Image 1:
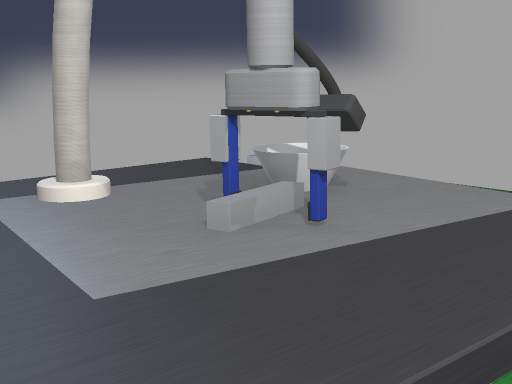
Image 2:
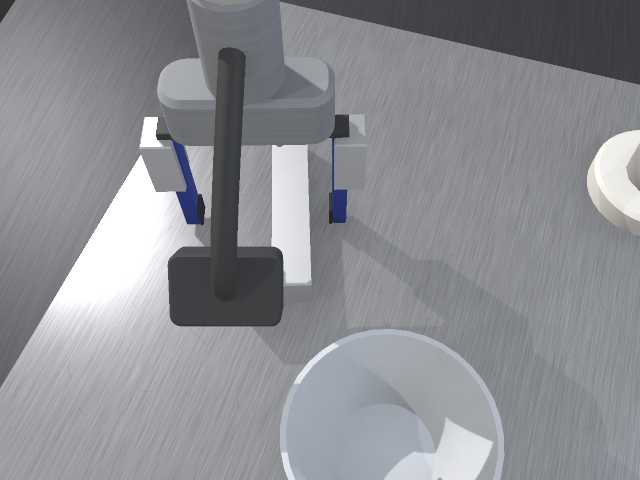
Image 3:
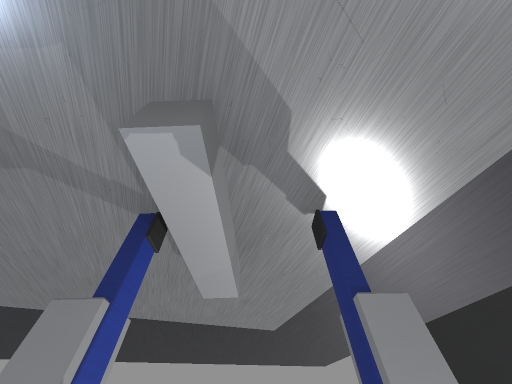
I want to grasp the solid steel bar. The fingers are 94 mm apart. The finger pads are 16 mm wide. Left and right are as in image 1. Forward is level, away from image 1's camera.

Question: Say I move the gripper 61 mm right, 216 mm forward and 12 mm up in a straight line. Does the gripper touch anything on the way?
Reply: Yes.
